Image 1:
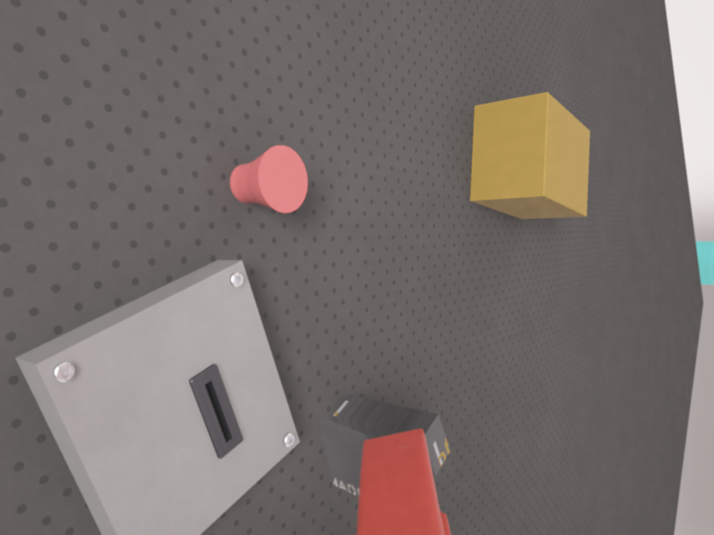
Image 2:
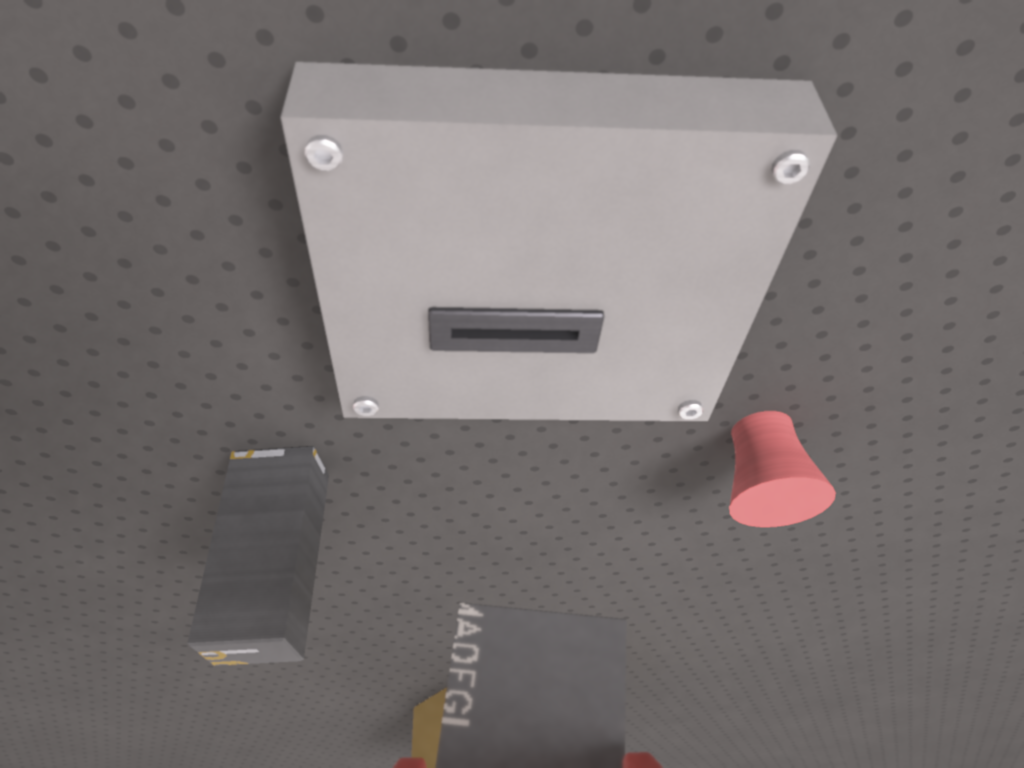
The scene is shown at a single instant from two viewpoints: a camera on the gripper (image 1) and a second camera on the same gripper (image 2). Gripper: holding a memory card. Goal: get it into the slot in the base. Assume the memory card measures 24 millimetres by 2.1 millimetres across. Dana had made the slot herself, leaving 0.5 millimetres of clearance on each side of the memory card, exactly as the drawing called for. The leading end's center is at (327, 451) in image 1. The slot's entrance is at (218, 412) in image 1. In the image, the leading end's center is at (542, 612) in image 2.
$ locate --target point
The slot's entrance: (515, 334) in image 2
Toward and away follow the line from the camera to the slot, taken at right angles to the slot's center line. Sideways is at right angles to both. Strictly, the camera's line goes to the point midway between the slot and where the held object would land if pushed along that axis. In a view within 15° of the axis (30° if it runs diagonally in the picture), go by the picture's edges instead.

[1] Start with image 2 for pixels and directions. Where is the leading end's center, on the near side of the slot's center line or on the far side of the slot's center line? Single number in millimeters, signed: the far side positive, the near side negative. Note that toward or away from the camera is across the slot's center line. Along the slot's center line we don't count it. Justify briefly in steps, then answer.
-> Image 2: leading end at (542, 612), slot at (515, 334)
Image 1: leading end at (327, 451), slot at (218, 412)
Let g be the gap along the axis, d the offset away from image 2's camera, and s the offset to the right in image 2
s ≈ 2.4 mm
In image 2 it looks 40.4 mm out along the axis: 0.75 g + 0.66 d - 0.01 s = 40.4
In image 1 it looks 1.7 mm across the axis (down is positive): -0.8 d - 0.6 s = 1.7
Solving: g = 57.4 mm, d = -3.9 mm
So: -3.9

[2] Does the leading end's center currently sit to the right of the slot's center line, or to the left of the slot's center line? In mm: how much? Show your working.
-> Leading end at (542, 612), slot at (515, 334)
Gap along the axis ≈ 57.0 mm
Pushed straight in, it lands at (527, 320)
Its miss has a component of 12.7 px right
Scale that way ≈ 5.2 px/mm
Offset = 12.7 / 5.2 = 2.4 mm
So: 2.4 mm right

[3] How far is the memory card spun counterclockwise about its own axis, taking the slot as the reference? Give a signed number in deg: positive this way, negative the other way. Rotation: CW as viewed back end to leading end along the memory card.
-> 3

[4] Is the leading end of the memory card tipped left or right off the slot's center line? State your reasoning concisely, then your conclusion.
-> Leading end at (542, 612)
20 mm back along its center line: (530, 763)
If it were straight, that would be at (550, 764)
The difference has a component of 19.9 px left
At about 7.75 px/mm, that's 19.9 / 7.75 = 2.6 mm
Its back end leans asin(2.6 / 20) = 7° that way, so its leading end points right
So: right

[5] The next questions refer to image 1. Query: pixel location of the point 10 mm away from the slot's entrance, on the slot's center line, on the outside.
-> (236, 417)

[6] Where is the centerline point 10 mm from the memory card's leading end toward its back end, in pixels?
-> (355, 464)

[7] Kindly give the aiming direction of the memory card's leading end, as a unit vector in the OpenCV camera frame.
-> [-0.80, -0.14, 0.58]

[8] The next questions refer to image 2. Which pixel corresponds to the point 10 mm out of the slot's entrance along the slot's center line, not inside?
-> (516, 375)

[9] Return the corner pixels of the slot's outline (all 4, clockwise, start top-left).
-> (451, 328), (579, 330), (578, 340), (451, 338)

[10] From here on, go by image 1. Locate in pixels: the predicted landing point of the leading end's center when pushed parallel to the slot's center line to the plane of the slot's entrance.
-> (208, 413)
